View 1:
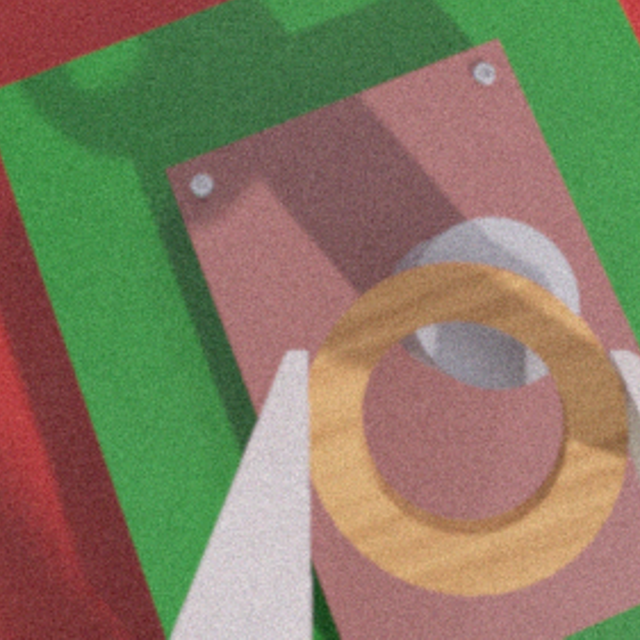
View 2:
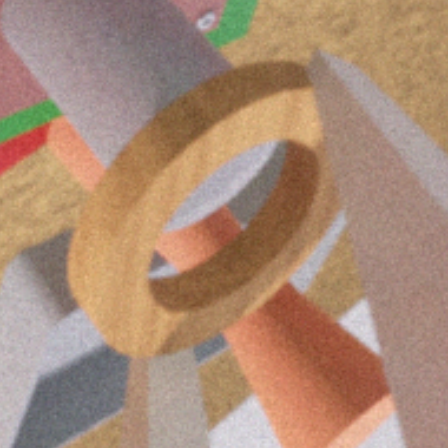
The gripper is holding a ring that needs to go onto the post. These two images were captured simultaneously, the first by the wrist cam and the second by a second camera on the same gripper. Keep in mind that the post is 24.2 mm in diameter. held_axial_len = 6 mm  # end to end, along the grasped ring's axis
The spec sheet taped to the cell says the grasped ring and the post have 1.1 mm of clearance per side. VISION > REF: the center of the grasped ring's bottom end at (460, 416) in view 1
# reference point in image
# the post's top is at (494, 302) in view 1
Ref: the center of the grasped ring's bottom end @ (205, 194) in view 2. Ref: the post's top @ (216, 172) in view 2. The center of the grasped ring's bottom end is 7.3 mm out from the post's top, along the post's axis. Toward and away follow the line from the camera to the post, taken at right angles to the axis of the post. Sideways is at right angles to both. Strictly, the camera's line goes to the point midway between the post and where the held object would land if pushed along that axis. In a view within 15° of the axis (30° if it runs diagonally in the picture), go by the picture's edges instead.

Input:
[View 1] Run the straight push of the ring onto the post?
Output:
Not yet. Tilt the ring's back end 8° to the right and 6° toward the top of the picture, pivoting on its leading end. Move the ring 0.65 cm to the right and 1.50 cm toward the top of the picture. Then guide it straight on.
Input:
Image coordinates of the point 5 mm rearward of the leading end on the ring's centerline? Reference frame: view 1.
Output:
(461, 425)
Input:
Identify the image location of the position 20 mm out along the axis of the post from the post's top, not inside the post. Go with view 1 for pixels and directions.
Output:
(525, 301)
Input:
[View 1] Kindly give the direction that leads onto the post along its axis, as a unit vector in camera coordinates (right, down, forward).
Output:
[0.00, 0.21, 0.98]
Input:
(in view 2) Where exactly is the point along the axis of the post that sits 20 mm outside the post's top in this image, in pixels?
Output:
(312, 285)
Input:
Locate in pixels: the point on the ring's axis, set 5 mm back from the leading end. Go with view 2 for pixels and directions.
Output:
(231, 221)
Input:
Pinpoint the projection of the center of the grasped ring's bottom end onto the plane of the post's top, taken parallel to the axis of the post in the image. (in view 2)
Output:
(171, 152)
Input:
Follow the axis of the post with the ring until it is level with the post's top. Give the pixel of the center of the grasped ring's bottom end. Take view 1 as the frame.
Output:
(452, 411)
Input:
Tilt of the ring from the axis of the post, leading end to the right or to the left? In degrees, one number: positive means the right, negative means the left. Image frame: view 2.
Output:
-3
